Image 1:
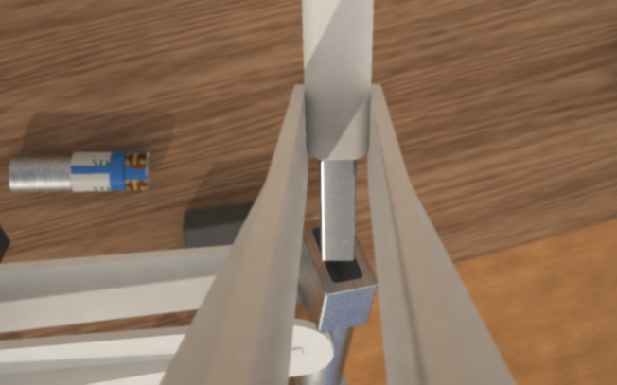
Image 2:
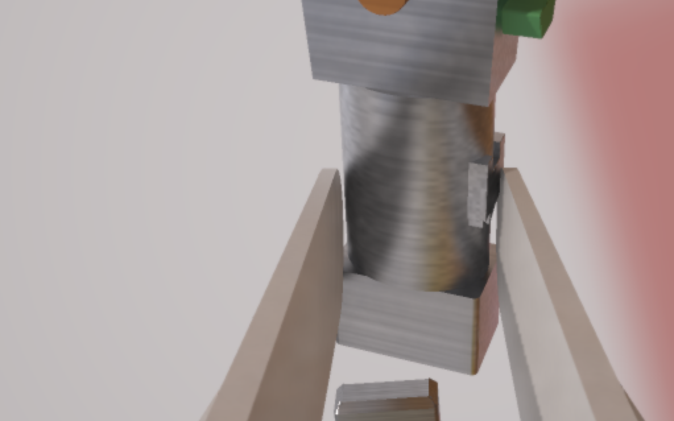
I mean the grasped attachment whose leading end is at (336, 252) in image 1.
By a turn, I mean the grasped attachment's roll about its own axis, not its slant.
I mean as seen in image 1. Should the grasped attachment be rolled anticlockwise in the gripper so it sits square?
No

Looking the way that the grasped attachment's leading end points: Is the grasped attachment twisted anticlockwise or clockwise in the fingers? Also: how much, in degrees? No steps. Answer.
19° clockwise

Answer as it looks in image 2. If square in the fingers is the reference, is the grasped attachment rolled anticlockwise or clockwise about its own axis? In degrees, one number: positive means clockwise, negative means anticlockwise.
19

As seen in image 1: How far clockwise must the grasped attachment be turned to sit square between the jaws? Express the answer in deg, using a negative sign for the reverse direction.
19
